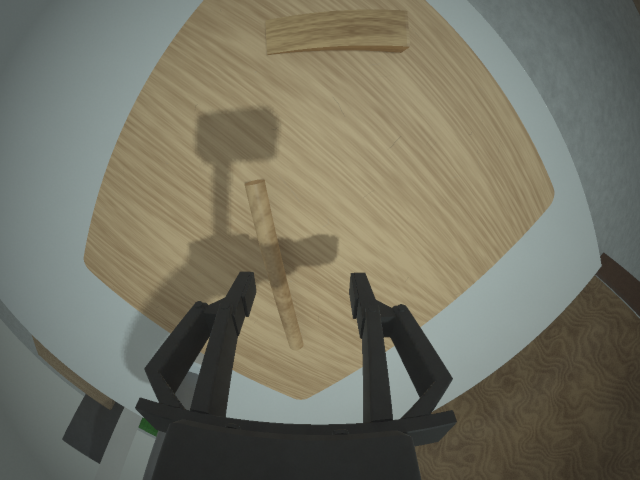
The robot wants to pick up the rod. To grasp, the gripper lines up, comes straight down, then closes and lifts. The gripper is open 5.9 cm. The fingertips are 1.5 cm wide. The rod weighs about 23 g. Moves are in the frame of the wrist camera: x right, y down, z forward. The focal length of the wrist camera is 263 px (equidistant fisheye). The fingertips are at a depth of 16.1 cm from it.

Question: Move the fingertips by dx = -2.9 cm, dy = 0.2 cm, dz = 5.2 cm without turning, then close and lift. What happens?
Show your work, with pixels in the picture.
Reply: Open fingertips: (237, 273) and (307, 274)
Their height above the table: 2.7 cm
Way in: clear.
Between the pads: nothing. They close 1.1 cm short of it.
Answer: The fingers miss it, and close on air.
